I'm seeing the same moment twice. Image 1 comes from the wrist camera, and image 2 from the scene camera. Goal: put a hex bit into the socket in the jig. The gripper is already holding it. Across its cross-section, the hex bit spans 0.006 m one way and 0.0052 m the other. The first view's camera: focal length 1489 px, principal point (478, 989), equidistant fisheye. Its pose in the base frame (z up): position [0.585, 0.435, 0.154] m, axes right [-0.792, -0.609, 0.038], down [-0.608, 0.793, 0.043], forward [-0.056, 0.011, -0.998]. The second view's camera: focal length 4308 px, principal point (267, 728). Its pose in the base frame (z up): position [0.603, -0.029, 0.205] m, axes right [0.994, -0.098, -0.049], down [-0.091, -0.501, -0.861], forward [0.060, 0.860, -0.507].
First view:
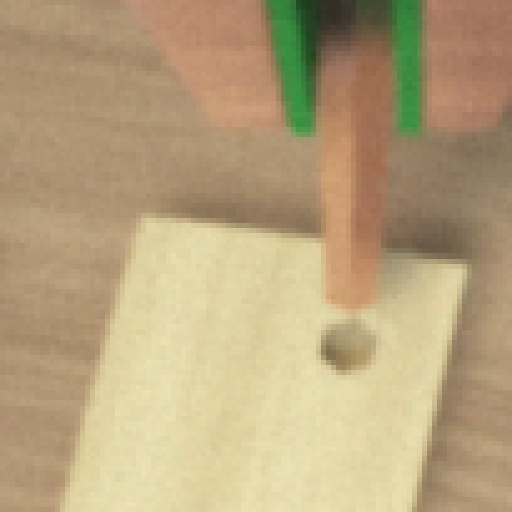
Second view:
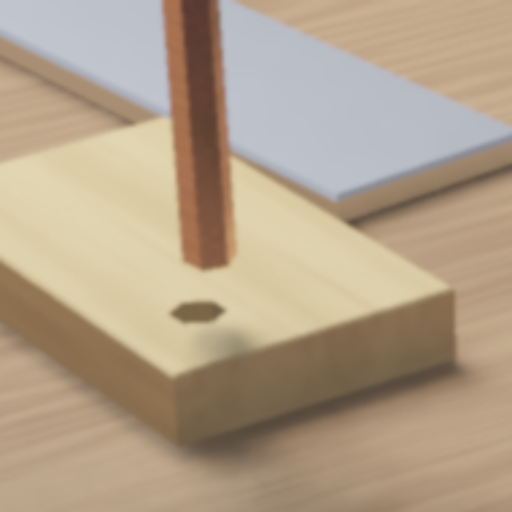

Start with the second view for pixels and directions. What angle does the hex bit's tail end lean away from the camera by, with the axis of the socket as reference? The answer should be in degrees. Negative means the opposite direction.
-3

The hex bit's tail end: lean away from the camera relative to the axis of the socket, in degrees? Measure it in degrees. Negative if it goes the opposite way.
-3

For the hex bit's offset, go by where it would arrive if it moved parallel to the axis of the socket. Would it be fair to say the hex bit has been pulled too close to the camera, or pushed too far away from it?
pulled

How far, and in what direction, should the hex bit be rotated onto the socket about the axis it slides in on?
11 degrees clockwise

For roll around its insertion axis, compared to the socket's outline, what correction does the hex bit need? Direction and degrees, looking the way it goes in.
Clockwise 11°
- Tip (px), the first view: (352, 290)
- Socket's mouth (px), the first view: (348, 346)
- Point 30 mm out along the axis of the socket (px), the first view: (333, 215)
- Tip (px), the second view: (209, 260)
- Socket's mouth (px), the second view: (197, 312)
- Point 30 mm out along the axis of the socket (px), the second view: (181, 50)
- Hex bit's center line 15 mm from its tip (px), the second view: (200, 132)
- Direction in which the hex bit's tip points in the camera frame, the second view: [0.06, 0.83, 0.56]
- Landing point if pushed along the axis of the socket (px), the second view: (213, 322)
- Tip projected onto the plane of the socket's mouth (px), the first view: (355, 318)

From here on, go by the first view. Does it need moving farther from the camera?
No.

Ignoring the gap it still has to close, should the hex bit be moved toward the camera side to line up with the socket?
Yes
